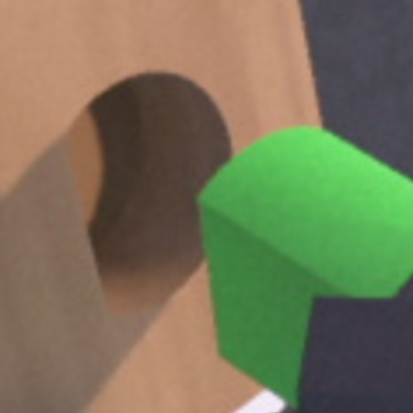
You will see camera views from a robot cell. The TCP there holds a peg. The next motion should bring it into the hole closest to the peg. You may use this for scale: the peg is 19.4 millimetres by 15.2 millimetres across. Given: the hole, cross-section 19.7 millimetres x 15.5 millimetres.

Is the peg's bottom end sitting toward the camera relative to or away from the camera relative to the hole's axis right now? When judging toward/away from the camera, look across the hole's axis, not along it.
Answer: away
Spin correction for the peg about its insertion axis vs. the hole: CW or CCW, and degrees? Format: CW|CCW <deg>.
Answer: CW 3
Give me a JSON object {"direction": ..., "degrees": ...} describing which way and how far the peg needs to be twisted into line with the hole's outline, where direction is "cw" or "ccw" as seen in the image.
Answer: {"direction": "cw", "degrees": 3}
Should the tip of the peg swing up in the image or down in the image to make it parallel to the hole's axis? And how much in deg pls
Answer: 10° down
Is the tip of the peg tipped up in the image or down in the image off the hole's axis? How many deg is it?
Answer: 10° up
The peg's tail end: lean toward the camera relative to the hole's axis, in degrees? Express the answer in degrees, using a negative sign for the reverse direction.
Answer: -5
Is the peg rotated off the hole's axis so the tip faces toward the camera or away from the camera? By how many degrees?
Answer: 5° toward
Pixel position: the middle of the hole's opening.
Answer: (141, 194)
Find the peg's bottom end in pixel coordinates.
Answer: (263, 243)
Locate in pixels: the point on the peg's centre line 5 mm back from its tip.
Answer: (309, 273)
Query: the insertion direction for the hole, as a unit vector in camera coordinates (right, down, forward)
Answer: [-0.79, -0.27, 0.56]
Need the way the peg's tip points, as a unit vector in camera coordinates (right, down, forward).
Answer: [-0.76, -0.45, 0.48]
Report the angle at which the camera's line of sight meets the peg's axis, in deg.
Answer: 54
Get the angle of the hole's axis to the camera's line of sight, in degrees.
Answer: 45
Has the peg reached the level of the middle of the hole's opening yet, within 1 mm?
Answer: no
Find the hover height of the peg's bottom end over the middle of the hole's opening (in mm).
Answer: 12.1
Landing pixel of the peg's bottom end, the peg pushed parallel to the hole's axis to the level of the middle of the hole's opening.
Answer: (154, 203)
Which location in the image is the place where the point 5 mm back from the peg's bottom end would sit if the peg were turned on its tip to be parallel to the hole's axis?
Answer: (310, 260)
